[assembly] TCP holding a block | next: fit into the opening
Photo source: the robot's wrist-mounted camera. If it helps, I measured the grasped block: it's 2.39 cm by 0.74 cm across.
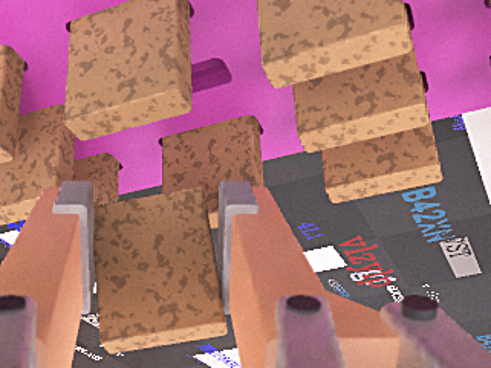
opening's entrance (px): [174, 84]
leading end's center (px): [148, 204]
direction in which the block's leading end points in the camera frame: [-0.11, -0.88, 0.46]
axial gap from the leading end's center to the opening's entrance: 0.0298 m
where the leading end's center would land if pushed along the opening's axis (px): [149, 91]
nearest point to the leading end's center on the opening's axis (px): [175, 198]
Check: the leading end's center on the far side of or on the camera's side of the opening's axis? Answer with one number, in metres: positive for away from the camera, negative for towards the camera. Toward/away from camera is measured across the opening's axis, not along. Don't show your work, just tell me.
0.0023
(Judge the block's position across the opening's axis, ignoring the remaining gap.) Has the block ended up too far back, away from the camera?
Yes
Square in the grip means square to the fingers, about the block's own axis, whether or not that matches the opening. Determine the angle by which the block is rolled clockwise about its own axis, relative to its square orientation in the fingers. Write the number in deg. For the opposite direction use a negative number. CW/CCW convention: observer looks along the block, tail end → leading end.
-10
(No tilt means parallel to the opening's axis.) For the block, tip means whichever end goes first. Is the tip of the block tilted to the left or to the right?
The tip is tilted to the left.
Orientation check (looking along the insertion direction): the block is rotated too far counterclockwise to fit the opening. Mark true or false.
False
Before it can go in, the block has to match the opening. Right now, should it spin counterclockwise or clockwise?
counterclockwise
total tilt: 6 degrees
